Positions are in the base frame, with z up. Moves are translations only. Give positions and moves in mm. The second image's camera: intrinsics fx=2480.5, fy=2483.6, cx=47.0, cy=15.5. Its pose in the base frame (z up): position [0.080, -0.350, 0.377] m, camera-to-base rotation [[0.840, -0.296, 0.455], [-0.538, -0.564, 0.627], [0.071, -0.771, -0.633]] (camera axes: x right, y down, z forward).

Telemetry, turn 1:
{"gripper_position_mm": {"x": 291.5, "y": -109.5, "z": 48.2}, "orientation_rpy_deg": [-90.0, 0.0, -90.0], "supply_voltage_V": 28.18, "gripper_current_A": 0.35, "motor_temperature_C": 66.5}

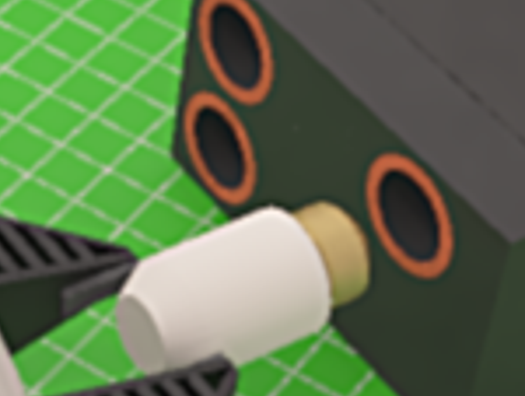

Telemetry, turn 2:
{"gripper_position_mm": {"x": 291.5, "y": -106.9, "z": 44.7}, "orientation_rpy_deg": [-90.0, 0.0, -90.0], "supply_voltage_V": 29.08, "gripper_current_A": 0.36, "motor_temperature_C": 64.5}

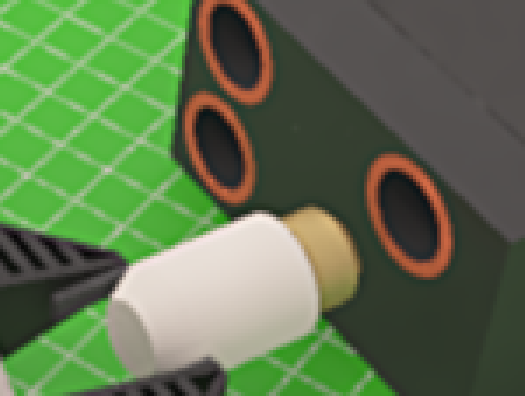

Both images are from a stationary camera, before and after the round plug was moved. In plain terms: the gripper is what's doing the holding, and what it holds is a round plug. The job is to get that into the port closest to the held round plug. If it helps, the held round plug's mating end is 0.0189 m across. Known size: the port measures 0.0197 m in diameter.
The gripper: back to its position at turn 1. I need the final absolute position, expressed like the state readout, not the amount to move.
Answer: {"x": 291.5, "y": -109.5, "z": 48.2}
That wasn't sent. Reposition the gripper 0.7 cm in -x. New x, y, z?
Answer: {"x": 284.5, "y": -106.9, "z": 44.7}
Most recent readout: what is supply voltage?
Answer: 29.08 V
